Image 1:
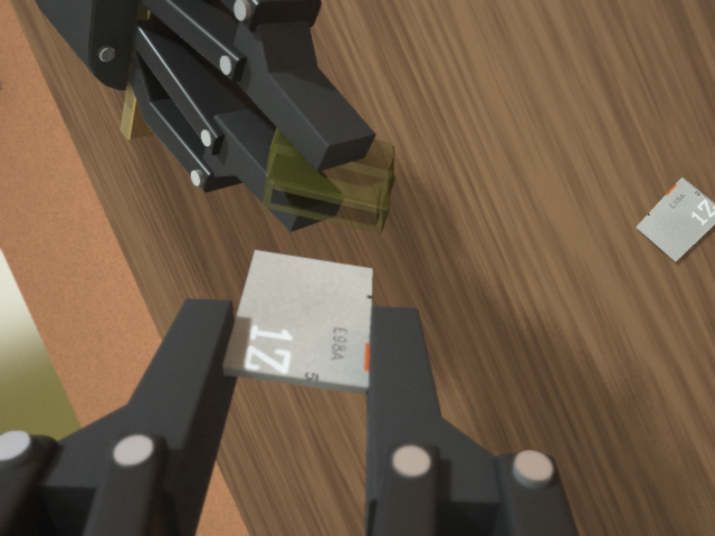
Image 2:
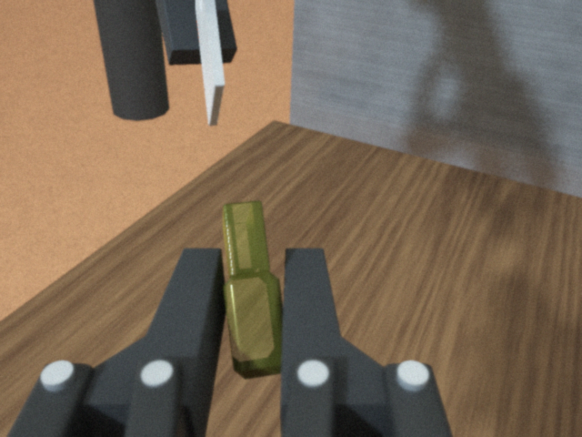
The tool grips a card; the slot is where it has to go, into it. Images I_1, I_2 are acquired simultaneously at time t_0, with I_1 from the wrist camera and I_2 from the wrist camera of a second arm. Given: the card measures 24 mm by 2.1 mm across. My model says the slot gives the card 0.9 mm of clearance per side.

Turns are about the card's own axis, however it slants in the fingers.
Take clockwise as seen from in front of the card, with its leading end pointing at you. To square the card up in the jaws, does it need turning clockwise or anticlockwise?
clockwise
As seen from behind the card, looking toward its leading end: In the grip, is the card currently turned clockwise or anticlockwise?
clockwise
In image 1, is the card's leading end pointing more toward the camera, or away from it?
away
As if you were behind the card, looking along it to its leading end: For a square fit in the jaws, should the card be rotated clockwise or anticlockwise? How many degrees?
8° anticlockwise
